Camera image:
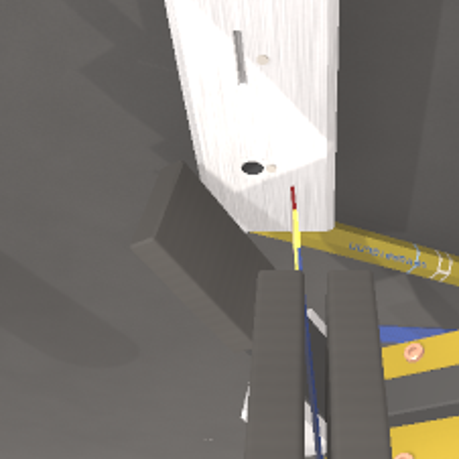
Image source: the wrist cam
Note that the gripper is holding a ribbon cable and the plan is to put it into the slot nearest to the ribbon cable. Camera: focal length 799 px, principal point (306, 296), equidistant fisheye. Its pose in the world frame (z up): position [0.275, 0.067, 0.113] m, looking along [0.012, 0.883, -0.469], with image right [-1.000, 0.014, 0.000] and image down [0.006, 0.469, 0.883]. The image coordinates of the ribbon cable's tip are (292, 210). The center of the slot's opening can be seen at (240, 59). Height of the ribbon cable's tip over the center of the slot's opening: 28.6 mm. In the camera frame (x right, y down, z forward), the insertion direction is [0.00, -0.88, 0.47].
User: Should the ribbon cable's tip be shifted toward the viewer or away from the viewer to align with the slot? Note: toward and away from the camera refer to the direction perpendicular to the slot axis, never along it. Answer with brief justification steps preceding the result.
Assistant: Leading end at (292, 210), slot at (240, 59)
Gap along the axis ≈ 28.6 mm
Pushed straight in, it lands at (294, 67)
Its miss has a component of 6.2 px away from the viewer
Scale that way ≈ 4.22 px/mm
Offset = 6.2 / 4.22 = 1.5 mm
=> toward

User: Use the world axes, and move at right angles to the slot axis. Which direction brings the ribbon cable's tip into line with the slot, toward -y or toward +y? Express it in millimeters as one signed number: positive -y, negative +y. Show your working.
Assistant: Move to the right ≈ -9.0 mm, along [-1.00, 0.08, 0.00]
Move away from the viewer ≈ -1.5 mm, along [0.08, 1.00, 0.00]
y: -9.0 × 0.08 + -1.5 × 1.0 = -2.2 mm
=> 2.2

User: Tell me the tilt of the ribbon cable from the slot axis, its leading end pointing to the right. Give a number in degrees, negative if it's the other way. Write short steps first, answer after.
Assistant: Leading end at (292, 210)
30 mm back along its center line: (313, 406)
If it were straight, that would be at (291, 406)
The difference has a component of 22.6 px to the right
At about 7.85 px/mm, that's 22.6 / 7.85 = 2.9 mm
Its back end leans asin(2.9 / 30) = 6° that way, so its leading end points to the left
=> -6

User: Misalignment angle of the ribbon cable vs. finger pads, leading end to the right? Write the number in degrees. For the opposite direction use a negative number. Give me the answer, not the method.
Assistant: -5

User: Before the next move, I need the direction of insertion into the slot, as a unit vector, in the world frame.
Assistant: [0.00, 0.00, -1.00]

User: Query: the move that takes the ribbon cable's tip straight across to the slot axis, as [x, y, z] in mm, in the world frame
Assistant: [8.9, -2.2, 0.0]

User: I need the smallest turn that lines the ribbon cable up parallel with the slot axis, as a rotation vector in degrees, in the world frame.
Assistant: [0, 5, 0]
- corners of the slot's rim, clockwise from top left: (233, 32), (240, 31), (246, 85), (239, 85)
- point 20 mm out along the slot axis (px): (233, 154)
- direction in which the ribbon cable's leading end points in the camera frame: [-0.10, -0.88, 0.46]
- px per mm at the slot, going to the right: 6.1
